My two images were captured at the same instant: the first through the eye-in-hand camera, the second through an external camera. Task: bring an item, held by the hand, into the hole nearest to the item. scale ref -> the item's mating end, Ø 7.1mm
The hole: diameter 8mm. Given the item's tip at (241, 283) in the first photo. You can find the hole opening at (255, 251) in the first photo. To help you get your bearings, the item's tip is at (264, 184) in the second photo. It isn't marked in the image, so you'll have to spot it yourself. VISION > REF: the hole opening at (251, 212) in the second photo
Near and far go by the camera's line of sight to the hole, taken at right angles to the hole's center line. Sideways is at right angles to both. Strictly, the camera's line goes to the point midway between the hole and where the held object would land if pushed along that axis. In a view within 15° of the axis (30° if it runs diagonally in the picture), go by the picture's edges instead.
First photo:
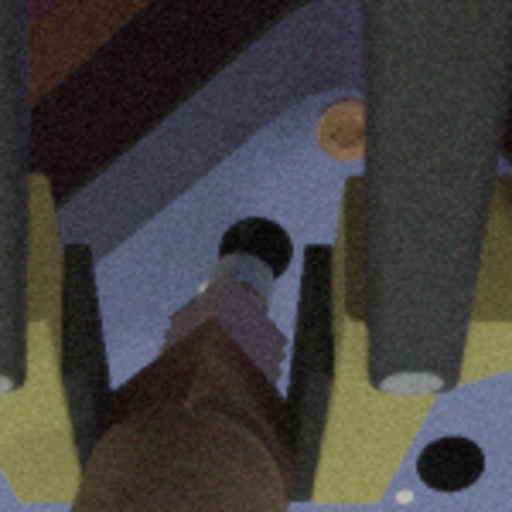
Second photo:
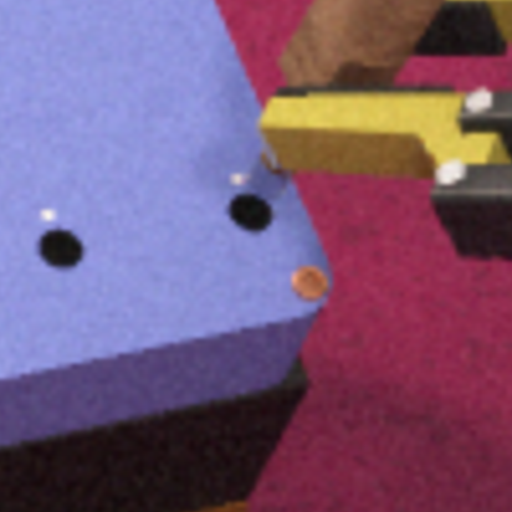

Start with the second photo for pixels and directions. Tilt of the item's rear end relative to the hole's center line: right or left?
Right
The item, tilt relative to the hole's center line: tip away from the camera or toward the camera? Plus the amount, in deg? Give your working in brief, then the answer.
Tip at (264, 184)
50 mm back along its center line: (374, 9)
If it were straight, that would be at (343, 16)
The difference has a component of 21.7 px away from the camera
At about 4.67 px/mm, that's 21.7 / 4.67 = 4.6 mm
Its rear end leans asin(4.6 / 50) = 5° that way, so its tip points toward the camera
Answer: Toward, 5°
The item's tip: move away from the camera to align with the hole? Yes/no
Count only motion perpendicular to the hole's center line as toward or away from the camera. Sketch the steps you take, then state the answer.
The second photo: tip at (264, 184), hole at (251, 212)
The first photo: tip at (241, 283), hole at (255, 251)
Let g be the gap along the axis, d the offset away from the second photo's camera, and s the offset to the right in the second photo
s ≈ 0.0 mm
In the second photo it looks 5.4 mm out along the axis: 0.59 g + 0.81 d = 5.4
In the first photo it looks -1.4 mm across the axis (right is positive): -1.0 d + 0.01 s = -1.4
Solving: g = 7.2 mm, d = 1.4 mm
Answer: No
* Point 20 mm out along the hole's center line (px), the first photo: (252, 344)
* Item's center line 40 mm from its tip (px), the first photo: (192, 464)
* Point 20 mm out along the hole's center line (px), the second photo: (280, 149)
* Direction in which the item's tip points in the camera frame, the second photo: [-0.33, 0.62, 0.71]
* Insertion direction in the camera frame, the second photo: [-0.23, 0.59, 0.77]
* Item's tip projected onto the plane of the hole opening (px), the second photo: (253, 207)
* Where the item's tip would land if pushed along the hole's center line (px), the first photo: (243, 250)
